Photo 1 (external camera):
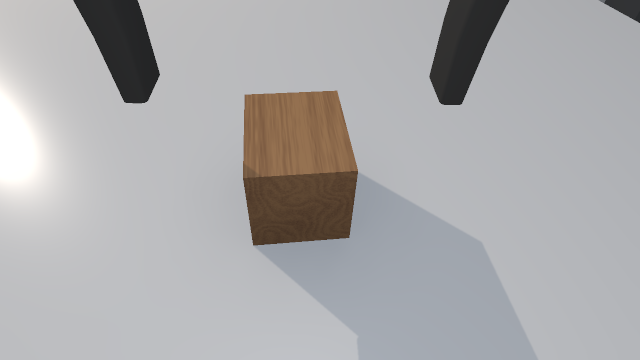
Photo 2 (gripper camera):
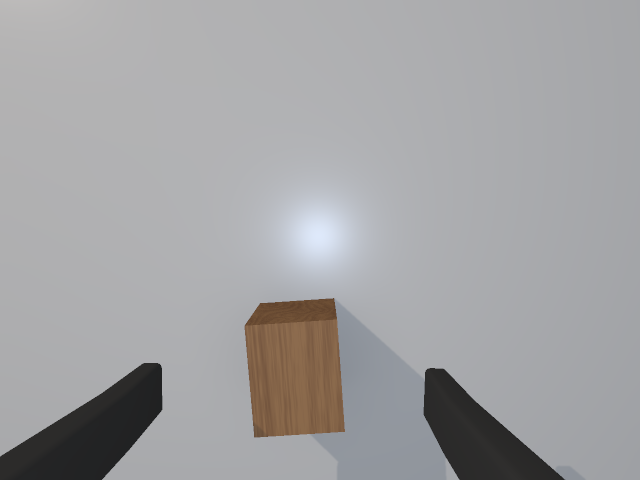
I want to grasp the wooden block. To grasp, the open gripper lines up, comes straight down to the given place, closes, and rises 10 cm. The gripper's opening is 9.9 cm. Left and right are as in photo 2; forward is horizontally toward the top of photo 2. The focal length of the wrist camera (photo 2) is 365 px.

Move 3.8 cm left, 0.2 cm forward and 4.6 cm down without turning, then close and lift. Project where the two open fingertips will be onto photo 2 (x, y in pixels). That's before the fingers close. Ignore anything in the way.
[126, 339] and [322, 343]

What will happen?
A finger hits the wooden block on the way in.
